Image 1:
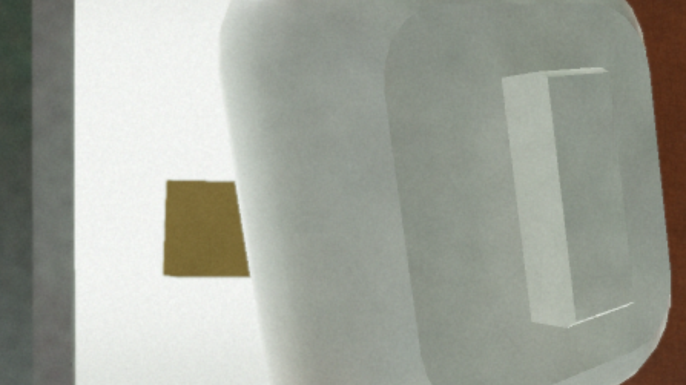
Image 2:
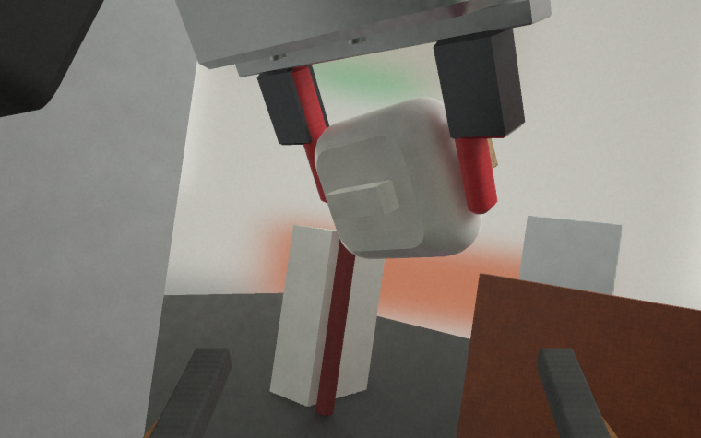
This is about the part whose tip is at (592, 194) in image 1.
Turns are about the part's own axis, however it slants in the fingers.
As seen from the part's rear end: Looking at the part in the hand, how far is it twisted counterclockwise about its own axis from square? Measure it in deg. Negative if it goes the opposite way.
-9.1
